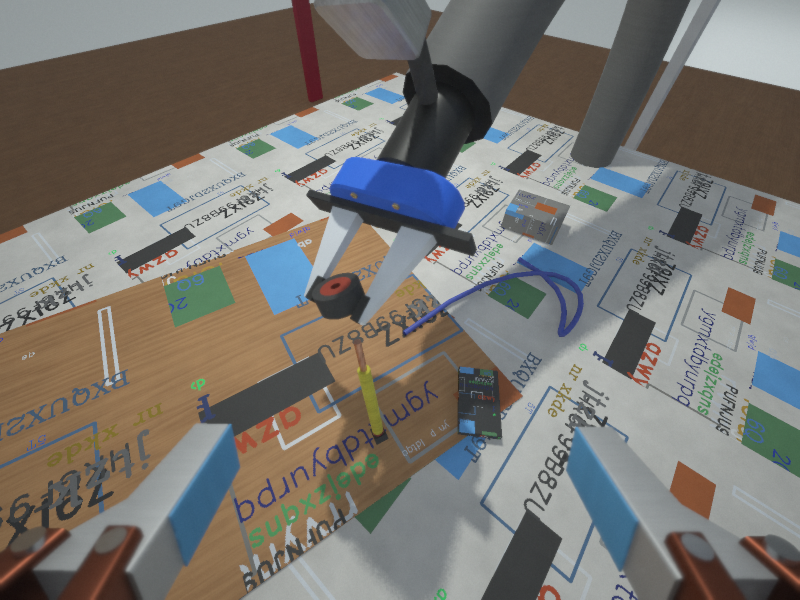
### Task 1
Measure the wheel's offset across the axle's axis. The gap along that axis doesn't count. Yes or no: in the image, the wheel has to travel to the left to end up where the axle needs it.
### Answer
No

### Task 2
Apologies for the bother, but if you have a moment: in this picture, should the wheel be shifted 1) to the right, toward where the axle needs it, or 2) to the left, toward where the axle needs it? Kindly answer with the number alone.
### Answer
1

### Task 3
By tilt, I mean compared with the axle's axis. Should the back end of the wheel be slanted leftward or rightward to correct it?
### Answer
It should be slanted rightward.

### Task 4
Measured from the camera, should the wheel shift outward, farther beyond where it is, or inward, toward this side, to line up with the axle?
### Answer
Inward

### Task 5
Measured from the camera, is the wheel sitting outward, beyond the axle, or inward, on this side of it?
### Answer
Outward

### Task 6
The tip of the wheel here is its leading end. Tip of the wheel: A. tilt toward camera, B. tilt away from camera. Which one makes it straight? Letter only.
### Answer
B

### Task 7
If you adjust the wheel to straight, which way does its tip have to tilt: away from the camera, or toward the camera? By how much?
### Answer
Away from the camera, 8 degrees
